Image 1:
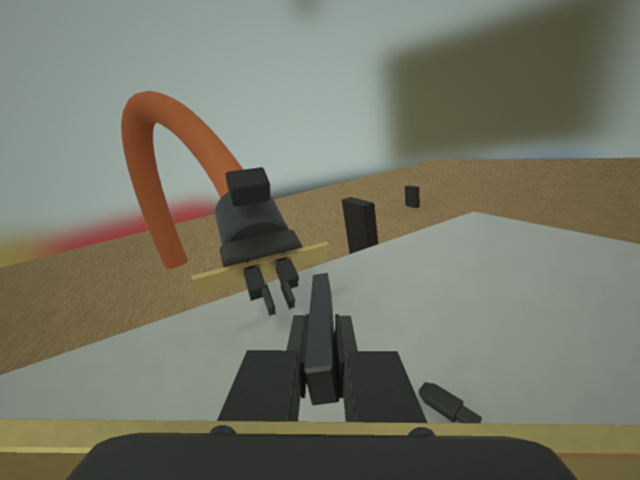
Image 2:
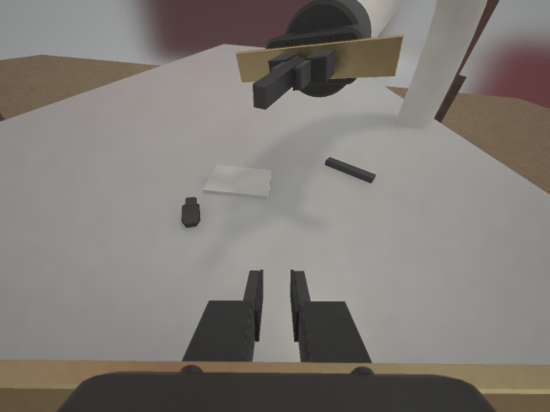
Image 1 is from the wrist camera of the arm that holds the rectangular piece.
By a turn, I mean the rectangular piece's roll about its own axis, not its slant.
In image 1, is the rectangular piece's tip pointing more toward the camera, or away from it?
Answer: Away
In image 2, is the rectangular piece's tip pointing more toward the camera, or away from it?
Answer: Toward
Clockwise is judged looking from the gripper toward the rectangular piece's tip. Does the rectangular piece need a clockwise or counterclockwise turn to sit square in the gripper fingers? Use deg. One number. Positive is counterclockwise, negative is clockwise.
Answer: -10
